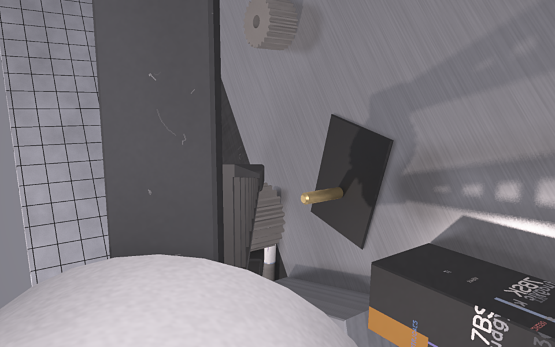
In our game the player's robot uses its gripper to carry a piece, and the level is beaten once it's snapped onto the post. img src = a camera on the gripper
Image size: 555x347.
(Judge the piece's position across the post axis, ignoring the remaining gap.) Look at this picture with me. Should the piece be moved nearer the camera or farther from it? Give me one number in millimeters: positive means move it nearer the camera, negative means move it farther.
-3.8 mm
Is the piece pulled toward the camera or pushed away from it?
pulled
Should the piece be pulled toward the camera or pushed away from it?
pushed
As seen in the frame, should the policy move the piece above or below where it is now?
Above
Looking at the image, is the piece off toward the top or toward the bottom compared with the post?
It's off toward the bottom of the image.
